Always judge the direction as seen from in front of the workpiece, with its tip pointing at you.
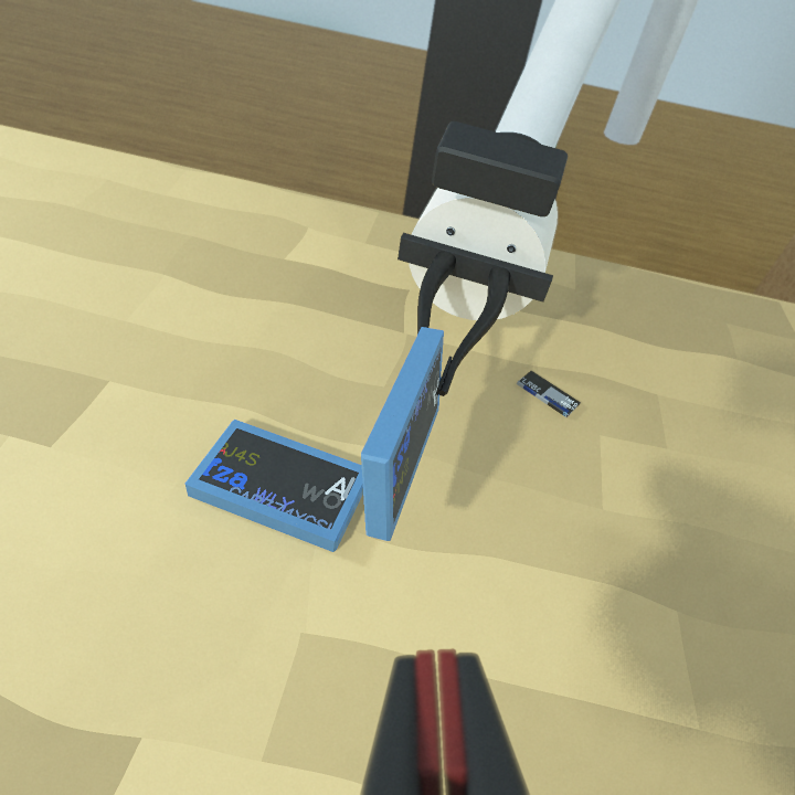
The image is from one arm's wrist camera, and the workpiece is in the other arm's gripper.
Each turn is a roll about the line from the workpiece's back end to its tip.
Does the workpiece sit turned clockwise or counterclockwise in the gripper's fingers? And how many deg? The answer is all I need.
counterclockwise, 9°

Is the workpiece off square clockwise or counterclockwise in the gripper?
counterclockwise
